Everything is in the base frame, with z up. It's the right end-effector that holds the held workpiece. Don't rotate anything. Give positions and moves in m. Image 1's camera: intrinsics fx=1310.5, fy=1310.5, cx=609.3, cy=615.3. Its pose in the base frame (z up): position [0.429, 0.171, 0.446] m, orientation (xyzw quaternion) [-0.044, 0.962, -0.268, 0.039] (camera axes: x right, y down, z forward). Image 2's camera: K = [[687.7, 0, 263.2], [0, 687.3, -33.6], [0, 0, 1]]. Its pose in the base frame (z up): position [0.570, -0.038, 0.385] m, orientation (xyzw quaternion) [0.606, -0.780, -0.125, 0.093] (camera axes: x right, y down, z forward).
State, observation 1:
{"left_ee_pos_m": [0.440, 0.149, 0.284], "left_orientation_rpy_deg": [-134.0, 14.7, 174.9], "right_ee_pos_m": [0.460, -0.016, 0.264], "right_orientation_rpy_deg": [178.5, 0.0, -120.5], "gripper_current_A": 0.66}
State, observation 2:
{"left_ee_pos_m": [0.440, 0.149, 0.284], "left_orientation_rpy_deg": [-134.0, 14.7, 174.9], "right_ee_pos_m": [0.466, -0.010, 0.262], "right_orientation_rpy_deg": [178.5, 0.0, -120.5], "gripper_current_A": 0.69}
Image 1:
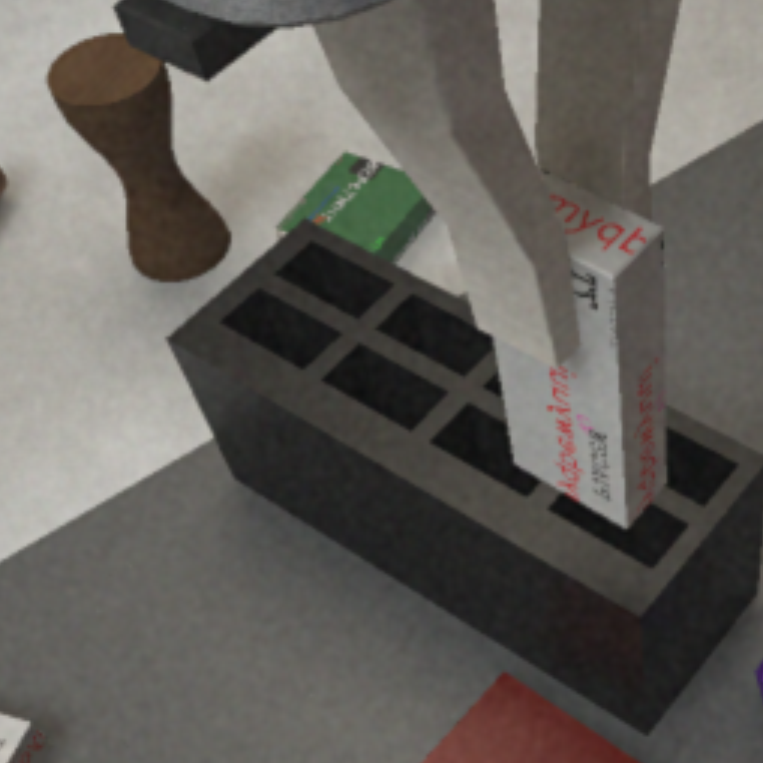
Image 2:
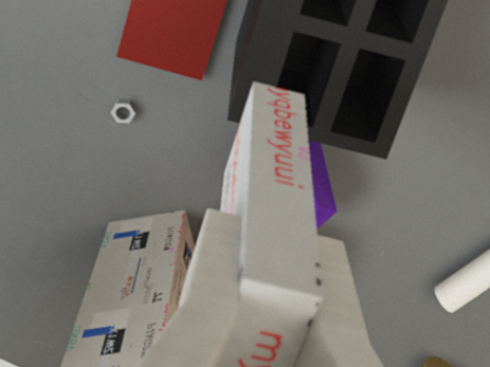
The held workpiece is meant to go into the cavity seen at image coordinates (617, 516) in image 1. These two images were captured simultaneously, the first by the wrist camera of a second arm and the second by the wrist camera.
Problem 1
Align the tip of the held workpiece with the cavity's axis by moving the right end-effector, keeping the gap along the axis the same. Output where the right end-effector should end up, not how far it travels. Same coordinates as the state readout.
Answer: [0.463, -0.023, 0.262]
